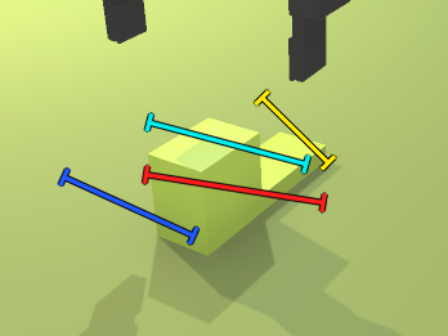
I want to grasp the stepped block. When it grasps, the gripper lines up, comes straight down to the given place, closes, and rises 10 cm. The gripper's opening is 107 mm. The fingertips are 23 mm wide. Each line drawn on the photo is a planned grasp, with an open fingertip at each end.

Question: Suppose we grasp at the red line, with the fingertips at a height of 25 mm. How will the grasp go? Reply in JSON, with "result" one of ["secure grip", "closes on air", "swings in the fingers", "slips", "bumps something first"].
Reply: {"result": "secure grip"}
